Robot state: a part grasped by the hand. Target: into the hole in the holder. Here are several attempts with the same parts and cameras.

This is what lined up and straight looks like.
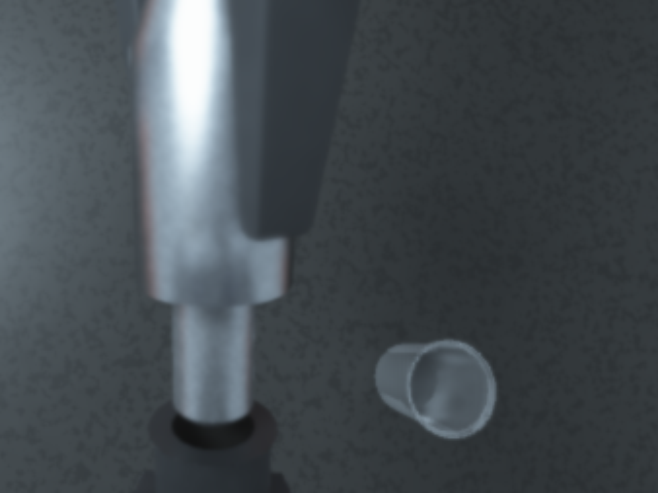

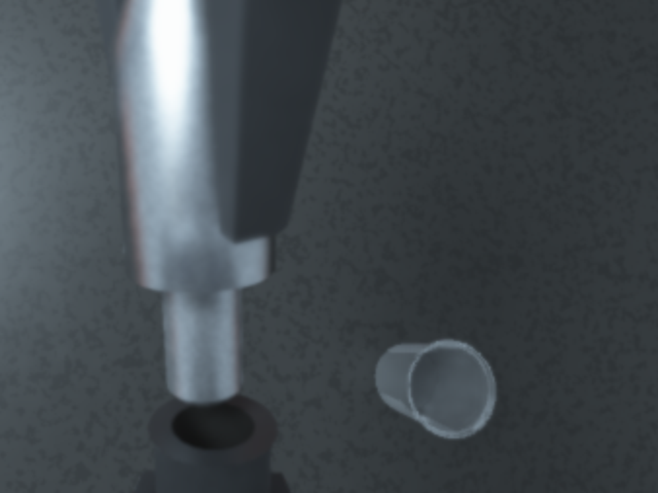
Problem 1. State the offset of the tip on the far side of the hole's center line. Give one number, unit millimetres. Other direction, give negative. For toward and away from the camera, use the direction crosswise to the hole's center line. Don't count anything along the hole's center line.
2.9
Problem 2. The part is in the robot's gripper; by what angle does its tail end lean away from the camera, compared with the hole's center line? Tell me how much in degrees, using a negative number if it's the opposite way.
-1
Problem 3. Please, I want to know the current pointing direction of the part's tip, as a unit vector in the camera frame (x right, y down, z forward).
[0.03, 0.97, 0.24]

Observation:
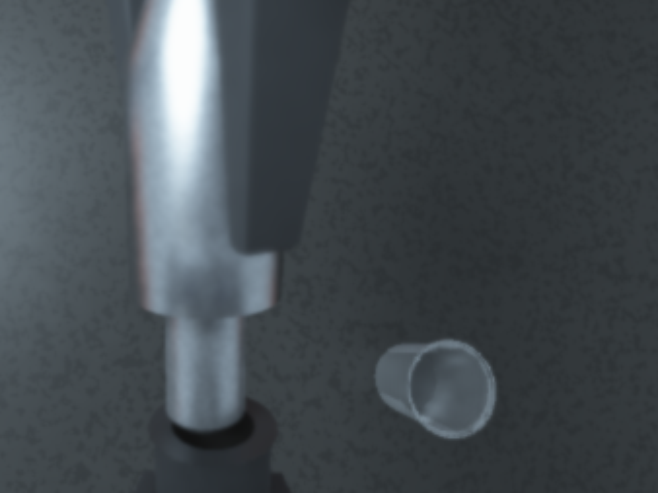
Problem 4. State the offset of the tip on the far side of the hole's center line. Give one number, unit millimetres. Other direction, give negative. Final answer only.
1.1
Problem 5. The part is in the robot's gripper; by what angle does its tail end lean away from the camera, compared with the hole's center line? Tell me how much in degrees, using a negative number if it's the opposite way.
0
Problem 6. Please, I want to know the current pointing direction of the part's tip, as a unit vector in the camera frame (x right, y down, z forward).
[0.00, 0.98, 0.22]

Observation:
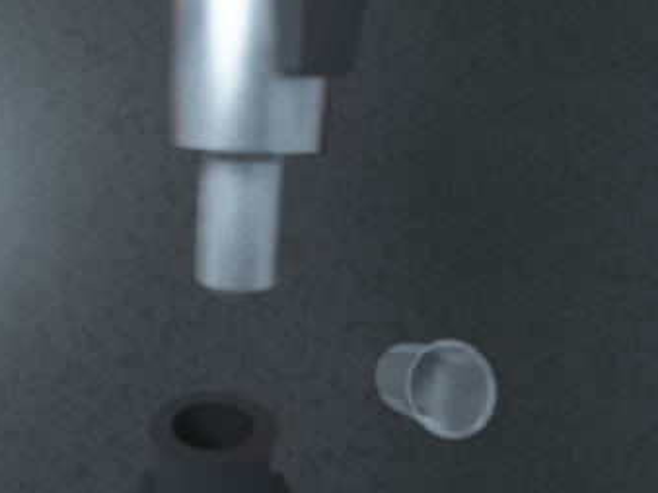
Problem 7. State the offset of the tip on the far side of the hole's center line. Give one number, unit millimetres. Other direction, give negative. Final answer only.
1.2
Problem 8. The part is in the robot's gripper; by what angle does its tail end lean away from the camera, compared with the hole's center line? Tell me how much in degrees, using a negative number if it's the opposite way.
0
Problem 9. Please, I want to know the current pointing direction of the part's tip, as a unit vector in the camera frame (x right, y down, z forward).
[-0.04, 0.98, 0.22]
